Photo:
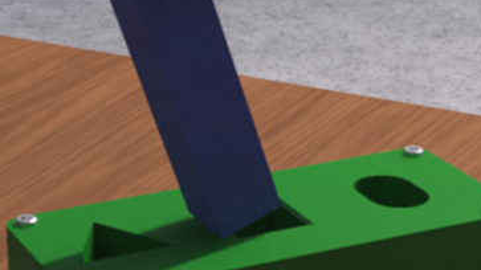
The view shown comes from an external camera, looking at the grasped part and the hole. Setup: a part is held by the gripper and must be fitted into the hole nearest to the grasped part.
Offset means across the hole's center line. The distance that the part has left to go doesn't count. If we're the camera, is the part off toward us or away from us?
toward us
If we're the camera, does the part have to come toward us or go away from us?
away from us
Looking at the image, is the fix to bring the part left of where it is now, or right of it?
The fix is to bring it right.
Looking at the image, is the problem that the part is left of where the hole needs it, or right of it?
It's left of it.
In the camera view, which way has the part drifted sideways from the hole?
To the left
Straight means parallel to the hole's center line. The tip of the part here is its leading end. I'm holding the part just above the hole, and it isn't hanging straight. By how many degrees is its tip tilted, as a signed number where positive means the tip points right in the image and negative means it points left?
16°
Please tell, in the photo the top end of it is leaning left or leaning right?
left
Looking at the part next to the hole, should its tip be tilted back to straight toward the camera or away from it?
Its tip should be tilted back toward the camera.
